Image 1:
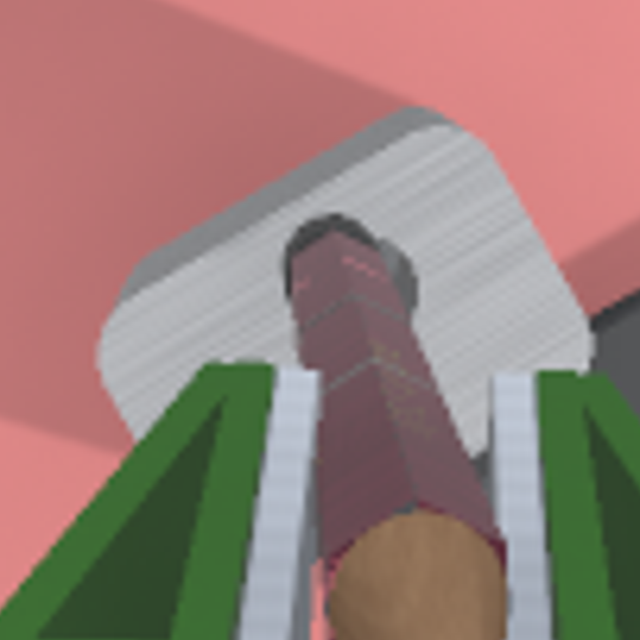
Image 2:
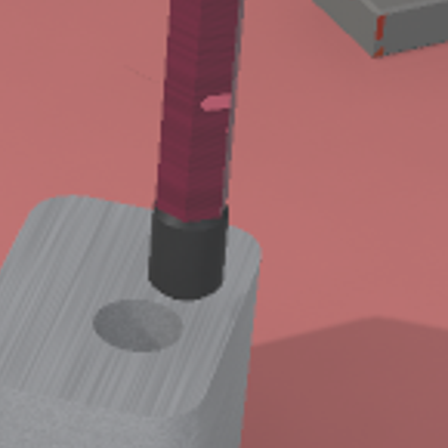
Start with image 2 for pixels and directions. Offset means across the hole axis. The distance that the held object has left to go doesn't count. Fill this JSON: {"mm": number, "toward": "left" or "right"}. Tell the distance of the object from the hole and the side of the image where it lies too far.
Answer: {"mm": 5, "toward": "right"}
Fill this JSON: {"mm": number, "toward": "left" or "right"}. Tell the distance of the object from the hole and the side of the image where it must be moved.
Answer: {"mm": 5, "toward": "left"}
